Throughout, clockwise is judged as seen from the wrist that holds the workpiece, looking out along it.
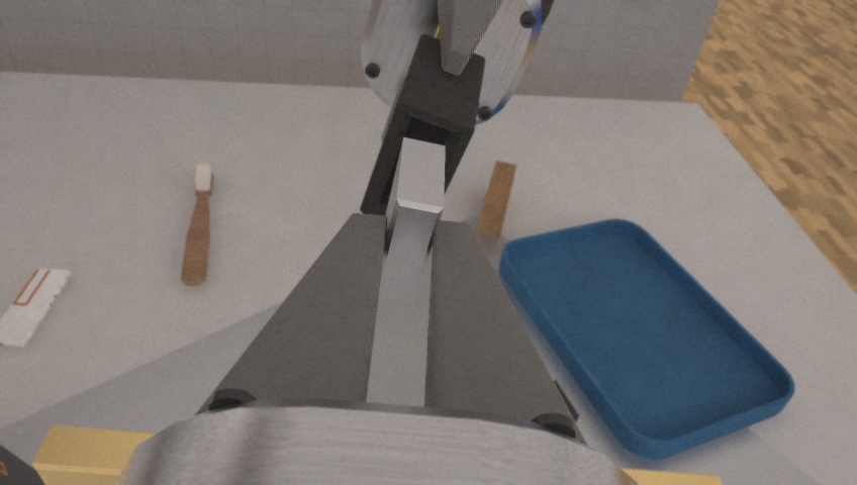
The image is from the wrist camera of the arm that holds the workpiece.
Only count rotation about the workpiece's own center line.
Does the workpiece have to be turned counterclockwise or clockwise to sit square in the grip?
counterclockwise
